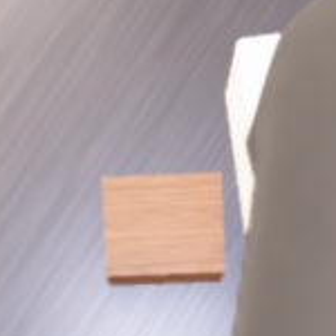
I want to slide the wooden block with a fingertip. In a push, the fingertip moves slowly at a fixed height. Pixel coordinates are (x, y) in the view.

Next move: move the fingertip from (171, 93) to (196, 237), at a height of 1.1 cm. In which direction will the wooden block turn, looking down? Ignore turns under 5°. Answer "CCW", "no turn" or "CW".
CW
